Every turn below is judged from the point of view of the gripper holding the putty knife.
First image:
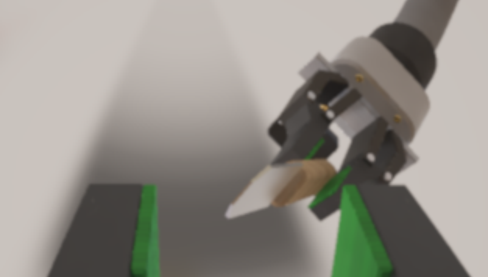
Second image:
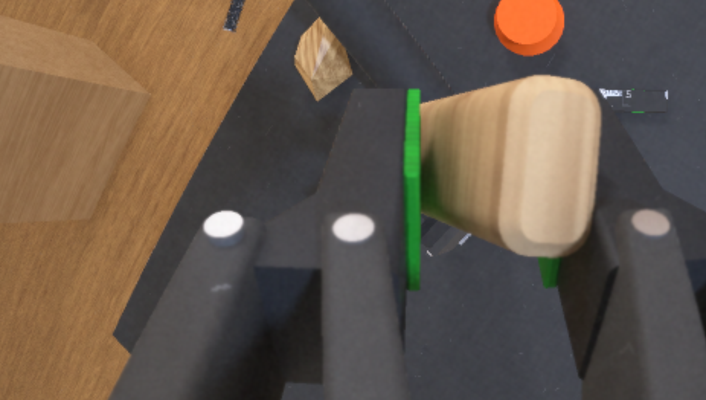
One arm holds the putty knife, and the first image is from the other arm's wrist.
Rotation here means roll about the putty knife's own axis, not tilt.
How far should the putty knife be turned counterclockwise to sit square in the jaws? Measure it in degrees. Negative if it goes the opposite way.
5.7
